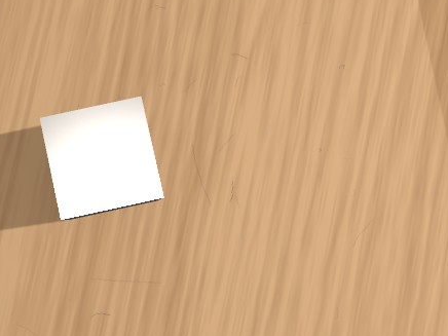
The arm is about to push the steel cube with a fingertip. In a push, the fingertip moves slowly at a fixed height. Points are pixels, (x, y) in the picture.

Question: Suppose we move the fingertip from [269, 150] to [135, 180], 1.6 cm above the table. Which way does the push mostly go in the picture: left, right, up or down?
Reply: left

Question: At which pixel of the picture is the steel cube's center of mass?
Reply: [103, 162]

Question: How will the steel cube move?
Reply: It slides, and turns clockwise by about 25° (seen from above).
